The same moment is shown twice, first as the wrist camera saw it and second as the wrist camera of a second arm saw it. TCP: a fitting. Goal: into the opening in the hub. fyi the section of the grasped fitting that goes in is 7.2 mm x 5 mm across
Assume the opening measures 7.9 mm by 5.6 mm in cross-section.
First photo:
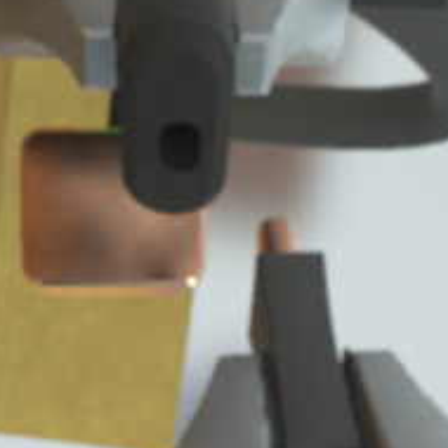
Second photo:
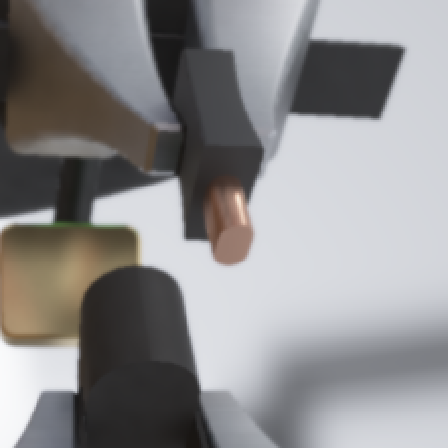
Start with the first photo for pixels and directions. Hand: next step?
Tilt the fitting's back end 2° to the left, pivoting on its leading end. Shift the fitting 11.9 mm to the left and 13.7 mm toward the viewer. Then slide it straight in.

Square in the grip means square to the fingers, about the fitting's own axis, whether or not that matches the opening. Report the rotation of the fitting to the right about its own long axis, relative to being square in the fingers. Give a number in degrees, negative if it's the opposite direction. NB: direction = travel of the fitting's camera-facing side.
3
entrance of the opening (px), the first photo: [179, 148]
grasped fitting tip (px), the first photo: [274, 235]
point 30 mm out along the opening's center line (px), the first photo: [182, 329]
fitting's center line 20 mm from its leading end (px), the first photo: [292, 346]
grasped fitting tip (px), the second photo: [233, 246]
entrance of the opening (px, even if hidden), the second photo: [129, 325]
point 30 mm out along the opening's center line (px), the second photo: [113, 201]
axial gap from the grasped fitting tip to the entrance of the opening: 3.0 mm
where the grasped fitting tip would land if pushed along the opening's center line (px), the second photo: [237, 260]
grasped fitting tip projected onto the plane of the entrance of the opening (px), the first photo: [272, 221]

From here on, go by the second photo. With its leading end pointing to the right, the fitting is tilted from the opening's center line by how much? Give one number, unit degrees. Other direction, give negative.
-2

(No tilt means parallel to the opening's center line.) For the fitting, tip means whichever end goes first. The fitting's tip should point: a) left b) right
b
